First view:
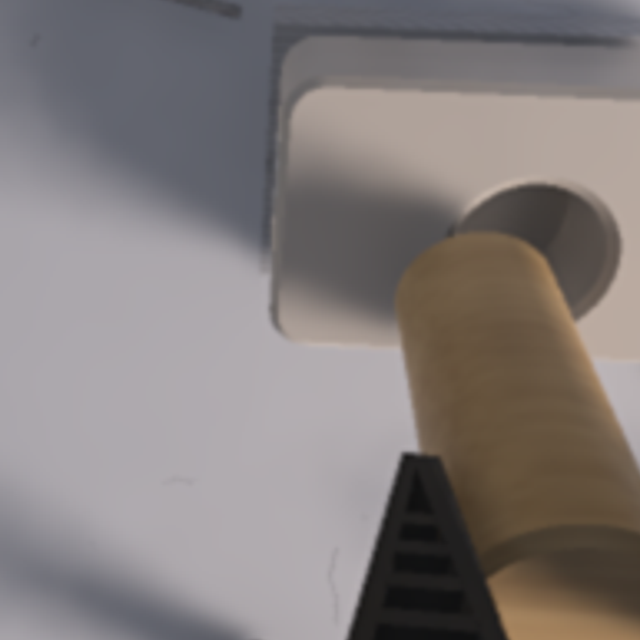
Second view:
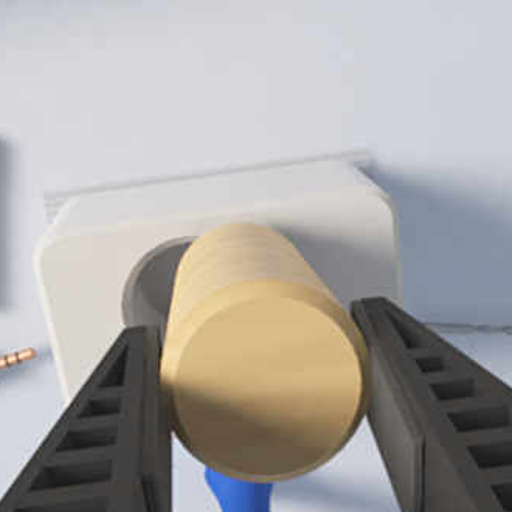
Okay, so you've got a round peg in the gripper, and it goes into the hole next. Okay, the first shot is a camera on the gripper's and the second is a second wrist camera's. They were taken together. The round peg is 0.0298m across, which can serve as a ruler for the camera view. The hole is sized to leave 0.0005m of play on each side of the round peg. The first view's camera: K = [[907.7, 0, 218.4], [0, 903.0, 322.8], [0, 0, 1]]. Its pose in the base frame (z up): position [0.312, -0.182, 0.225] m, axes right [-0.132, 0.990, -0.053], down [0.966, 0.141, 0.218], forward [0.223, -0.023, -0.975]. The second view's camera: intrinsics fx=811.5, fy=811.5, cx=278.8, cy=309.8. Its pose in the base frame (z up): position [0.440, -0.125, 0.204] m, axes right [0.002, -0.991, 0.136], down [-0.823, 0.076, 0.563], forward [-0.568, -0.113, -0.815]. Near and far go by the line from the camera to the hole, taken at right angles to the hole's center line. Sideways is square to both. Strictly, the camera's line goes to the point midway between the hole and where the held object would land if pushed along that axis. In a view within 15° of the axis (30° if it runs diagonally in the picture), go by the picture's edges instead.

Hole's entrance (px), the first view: (528, 261)
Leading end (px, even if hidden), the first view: (471, 294)
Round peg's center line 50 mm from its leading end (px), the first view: (526, 476)
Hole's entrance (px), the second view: (196, 307)
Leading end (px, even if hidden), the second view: (241, 286)
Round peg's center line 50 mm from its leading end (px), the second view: (256, 341)
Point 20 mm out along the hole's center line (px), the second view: (197, 338)
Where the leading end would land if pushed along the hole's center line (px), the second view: (240, 279)
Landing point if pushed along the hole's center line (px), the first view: (466, 282)

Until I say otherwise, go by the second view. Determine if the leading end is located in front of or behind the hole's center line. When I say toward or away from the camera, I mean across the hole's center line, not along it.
In front

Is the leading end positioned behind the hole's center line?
No

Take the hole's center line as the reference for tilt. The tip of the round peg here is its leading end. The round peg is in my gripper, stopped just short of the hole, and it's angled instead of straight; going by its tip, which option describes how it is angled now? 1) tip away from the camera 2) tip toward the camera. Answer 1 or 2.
1
